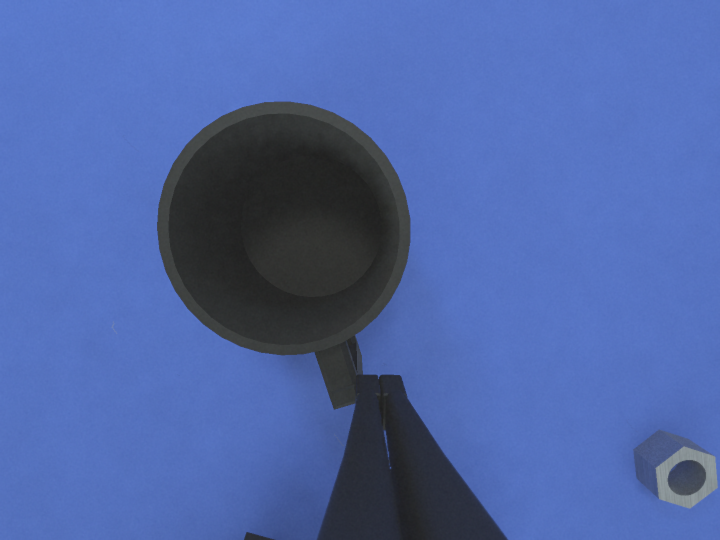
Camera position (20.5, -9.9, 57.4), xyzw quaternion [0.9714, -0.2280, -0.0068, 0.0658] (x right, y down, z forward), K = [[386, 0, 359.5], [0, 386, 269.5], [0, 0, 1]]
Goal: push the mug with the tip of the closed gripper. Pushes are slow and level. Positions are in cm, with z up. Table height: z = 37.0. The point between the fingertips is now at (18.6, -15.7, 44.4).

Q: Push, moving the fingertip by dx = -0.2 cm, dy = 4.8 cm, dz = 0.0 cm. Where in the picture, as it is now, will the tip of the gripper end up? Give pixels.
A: (311, 273)

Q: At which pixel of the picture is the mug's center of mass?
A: (308, 242)

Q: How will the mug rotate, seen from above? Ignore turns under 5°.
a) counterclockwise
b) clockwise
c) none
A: c
